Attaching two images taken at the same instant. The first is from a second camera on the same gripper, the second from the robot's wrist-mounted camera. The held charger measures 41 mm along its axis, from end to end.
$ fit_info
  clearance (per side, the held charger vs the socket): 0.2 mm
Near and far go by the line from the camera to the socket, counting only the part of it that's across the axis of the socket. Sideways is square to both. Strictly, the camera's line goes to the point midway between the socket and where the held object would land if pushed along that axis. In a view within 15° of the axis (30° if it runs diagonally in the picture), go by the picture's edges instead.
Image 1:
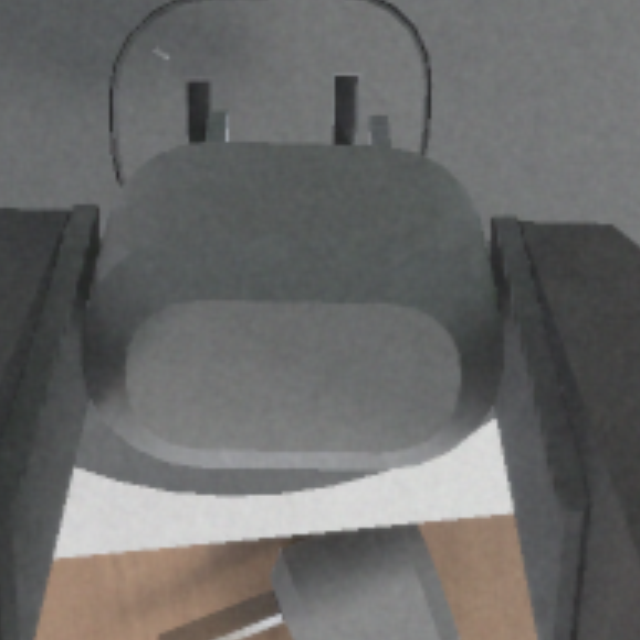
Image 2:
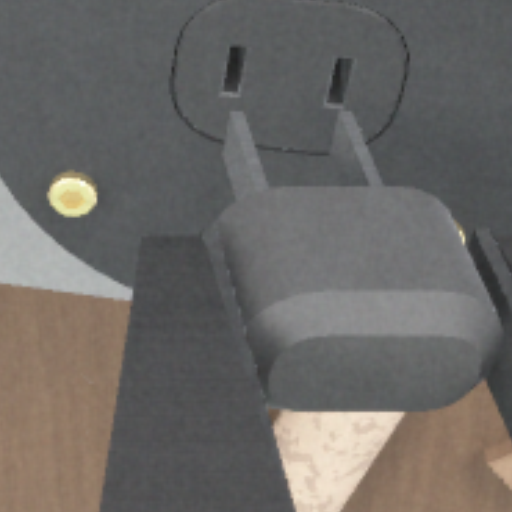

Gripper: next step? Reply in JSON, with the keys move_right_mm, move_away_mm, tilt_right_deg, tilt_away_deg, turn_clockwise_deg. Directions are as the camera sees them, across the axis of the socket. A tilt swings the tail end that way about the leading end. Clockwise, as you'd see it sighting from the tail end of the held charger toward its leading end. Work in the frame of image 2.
{"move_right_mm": 0.2, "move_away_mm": -0.9, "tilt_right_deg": -12, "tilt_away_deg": -2, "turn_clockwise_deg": 0}
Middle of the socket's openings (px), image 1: [274, 117]
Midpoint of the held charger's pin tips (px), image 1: [298, 148]
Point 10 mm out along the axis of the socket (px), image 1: [297, 157]
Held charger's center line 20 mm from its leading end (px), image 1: [296, 246]
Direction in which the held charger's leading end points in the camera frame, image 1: [-0.07, -0.46, 0.89]
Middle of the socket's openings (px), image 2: [286, 77]
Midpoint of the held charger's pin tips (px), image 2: [285, 131]
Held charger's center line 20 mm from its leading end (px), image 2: [325, 239]
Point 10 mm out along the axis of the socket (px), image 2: [287, 123]
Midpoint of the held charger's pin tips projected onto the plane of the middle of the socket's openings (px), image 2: [285, 83]
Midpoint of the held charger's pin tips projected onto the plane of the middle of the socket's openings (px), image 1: [274, 107]
